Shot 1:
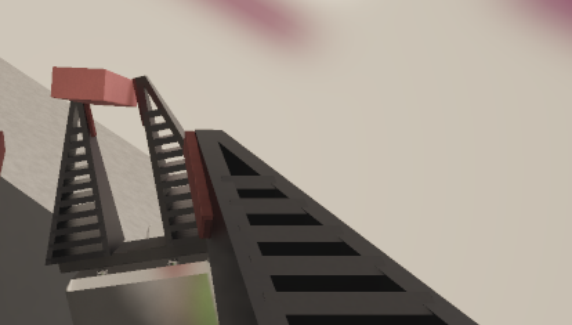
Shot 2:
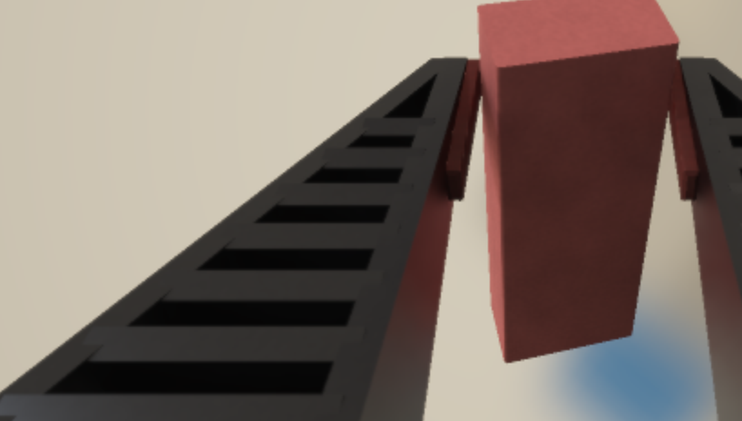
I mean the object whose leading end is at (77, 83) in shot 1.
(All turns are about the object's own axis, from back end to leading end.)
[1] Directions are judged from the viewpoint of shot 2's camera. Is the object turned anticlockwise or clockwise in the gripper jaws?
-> Anticlockwise
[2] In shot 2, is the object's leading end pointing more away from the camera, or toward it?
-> Away
